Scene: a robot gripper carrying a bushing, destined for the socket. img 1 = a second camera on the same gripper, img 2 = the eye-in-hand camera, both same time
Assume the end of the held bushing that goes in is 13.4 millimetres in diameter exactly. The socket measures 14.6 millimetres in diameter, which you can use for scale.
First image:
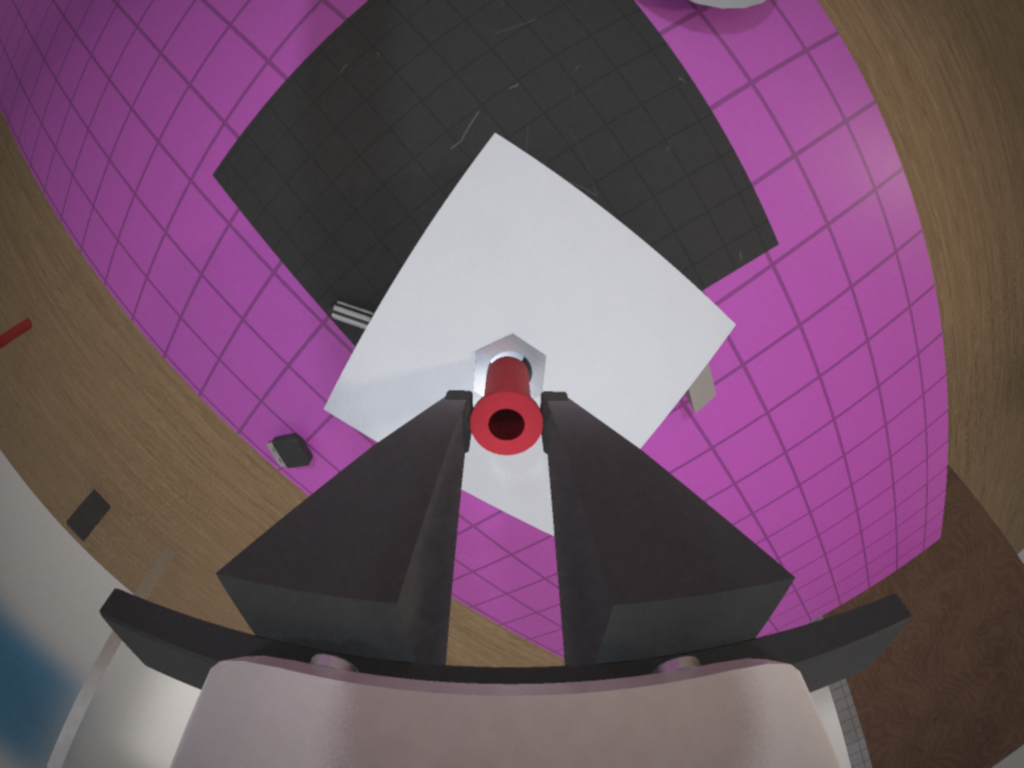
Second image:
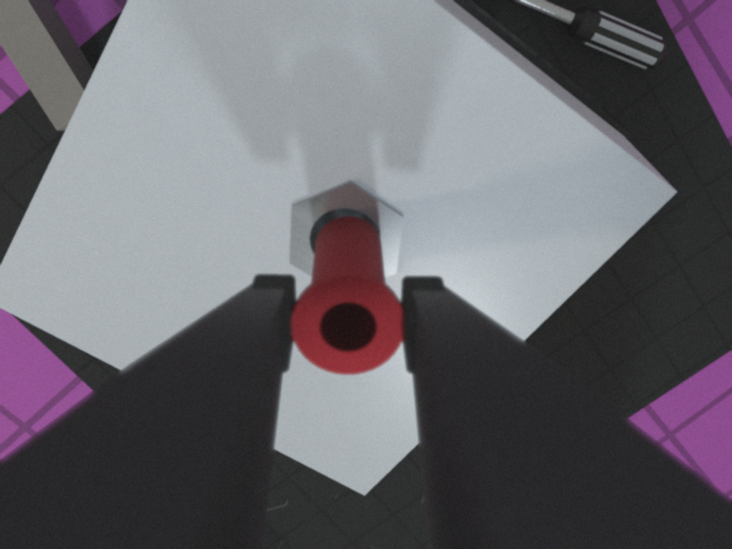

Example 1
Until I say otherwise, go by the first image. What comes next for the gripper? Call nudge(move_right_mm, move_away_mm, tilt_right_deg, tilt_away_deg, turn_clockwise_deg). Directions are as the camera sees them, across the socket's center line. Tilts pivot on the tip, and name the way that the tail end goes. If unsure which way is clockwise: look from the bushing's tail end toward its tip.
nudge(0.8, 0.1, 4, -4, 0)
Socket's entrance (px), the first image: [509, 373]
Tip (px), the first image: [507, 376]
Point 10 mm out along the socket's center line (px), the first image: [511, 383]
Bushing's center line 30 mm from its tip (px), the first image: [506, 421]
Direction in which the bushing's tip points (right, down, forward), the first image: [-0.01, -0.41, 0.91]
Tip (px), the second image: [348, 247]
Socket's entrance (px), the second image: [345, 240]
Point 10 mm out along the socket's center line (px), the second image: [342, 264]
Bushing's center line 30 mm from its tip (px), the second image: [348, 322]
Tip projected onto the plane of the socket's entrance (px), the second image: [349, 241]
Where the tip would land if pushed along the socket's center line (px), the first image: [507, 373]
